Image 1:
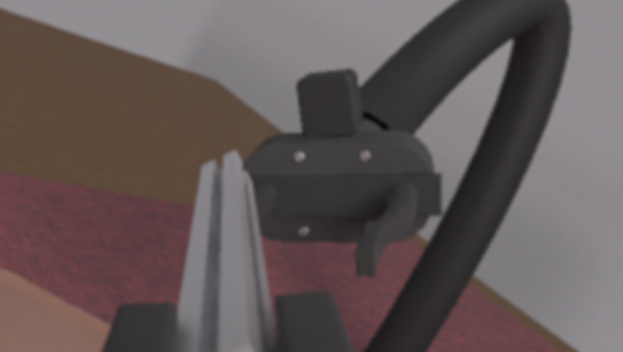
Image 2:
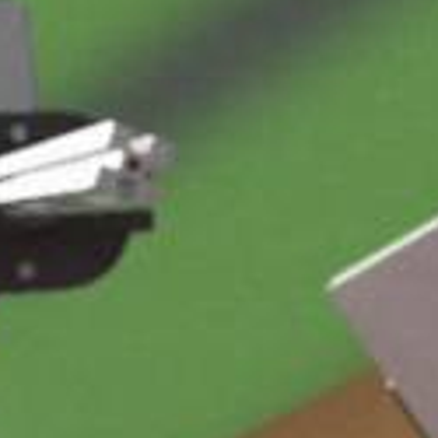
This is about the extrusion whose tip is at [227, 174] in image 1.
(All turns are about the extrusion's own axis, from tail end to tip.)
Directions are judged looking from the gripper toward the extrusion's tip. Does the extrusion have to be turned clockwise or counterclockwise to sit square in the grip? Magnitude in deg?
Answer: clockwise, 22°
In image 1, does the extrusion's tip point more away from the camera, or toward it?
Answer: away
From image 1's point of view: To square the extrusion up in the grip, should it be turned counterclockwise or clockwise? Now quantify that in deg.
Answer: clockwise, 22°
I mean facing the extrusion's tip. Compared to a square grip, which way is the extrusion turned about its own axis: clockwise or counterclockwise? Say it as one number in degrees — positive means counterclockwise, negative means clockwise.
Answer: -22
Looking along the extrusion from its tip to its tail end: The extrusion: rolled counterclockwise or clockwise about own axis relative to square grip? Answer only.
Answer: clockwise
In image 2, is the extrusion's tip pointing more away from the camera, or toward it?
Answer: toward
